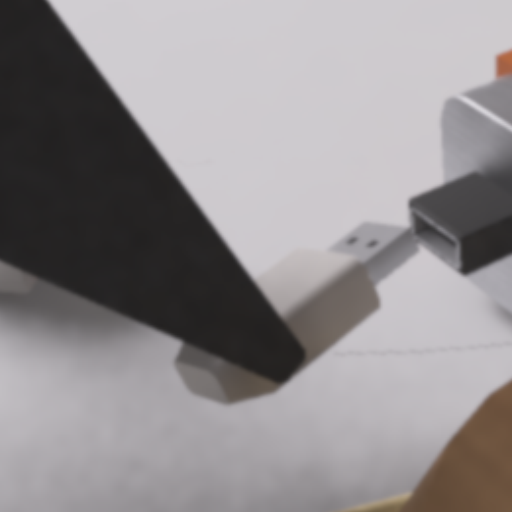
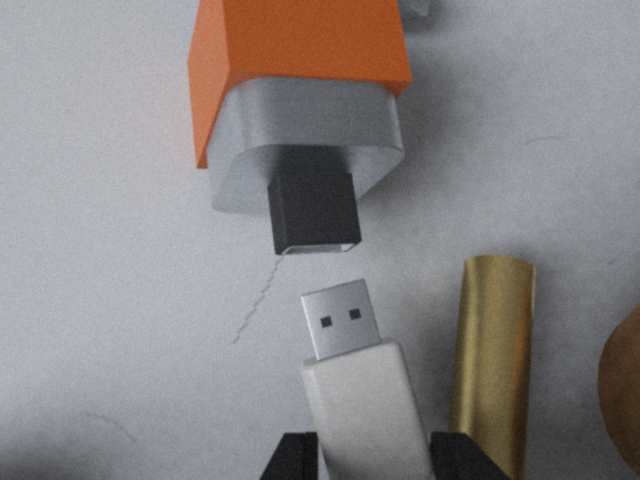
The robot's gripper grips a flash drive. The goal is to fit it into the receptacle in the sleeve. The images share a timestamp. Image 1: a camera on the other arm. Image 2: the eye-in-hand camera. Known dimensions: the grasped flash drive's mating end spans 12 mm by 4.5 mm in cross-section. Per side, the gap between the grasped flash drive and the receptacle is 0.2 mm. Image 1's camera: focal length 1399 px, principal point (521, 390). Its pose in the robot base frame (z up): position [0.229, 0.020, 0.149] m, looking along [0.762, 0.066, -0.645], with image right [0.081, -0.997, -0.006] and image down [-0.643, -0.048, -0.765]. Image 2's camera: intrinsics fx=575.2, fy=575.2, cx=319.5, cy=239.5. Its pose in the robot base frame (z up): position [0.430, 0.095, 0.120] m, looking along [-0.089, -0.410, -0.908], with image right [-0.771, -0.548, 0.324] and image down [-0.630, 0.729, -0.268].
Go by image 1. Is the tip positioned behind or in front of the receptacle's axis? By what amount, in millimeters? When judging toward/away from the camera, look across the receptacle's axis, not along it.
in front, 2.5 mm

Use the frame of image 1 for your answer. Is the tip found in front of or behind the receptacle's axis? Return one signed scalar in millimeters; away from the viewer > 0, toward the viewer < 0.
-2.5

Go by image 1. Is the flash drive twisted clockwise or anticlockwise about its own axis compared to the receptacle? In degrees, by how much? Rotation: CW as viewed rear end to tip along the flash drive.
anticlockwise, 18.4 deg

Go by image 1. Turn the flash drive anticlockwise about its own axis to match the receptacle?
no

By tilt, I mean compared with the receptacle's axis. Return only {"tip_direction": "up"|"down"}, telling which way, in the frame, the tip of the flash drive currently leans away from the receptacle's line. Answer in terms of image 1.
{"tip_direction": "up"}

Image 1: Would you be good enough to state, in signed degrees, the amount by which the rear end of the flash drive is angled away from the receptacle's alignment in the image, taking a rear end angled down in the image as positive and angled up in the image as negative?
+12.4°

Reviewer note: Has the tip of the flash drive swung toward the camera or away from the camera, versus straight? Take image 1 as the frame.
The tip has swung 3.7° away from the camera.

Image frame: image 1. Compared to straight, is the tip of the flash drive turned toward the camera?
No

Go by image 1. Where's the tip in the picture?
(392, 235)

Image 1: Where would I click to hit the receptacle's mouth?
(434, 238)

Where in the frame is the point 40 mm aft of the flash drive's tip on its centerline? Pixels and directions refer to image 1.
(203, 381)

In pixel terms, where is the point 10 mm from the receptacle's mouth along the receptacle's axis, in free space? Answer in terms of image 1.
(384, 260)

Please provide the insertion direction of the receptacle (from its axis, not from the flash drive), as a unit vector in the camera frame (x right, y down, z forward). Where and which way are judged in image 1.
[0.78, -0.41, 0.47]

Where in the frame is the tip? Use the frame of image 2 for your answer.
(331, 286)

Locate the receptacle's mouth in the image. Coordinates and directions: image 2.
(318, 249)

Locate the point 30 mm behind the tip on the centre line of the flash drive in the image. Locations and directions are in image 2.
(374, 448)

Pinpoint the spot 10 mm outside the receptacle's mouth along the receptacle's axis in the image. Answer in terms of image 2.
(325, 300)

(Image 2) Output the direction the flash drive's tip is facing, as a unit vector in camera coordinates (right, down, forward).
[-0.26, -0.96, 0.05]

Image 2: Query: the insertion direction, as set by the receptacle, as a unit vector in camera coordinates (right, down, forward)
[-0.13, -0.96, 0.24]

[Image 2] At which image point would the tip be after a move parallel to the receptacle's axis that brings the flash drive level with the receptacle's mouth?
(325, 243)

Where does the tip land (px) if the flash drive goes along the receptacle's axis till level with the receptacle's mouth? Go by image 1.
(433, 217)

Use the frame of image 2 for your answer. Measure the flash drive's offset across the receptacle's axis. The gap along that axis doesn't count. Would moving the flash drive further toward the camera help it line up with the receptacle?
No

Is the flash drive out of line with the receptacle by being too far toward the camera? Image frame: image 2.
Yes
